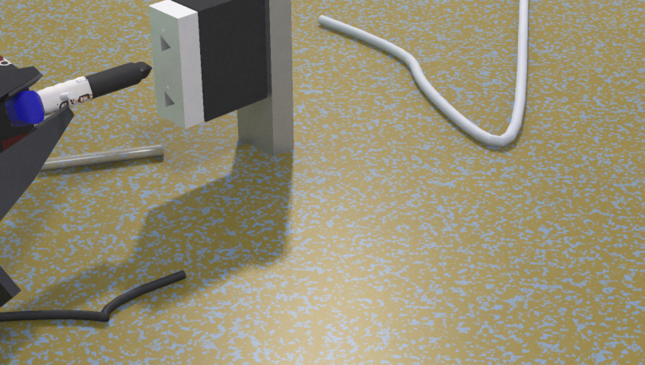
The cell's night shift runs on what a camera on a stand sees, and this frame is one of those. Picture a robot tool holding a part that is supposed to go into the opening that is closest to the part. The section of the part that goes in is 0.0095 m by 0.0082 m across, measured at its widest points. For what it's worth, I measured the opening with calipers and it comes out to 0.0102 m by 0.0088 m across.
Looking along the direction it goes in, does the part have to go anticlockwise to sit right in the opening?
No

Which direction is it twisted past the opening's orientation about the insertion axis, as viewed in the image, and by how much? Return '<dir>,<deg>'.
counterclockwise,24

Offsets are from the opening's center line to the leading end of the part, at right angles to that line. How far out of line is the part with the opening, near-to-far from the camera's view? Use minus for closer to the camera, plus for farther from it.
+6.6 mm

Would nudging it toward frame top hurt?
No

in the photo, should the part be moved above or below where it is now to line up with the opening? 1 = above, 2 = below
1
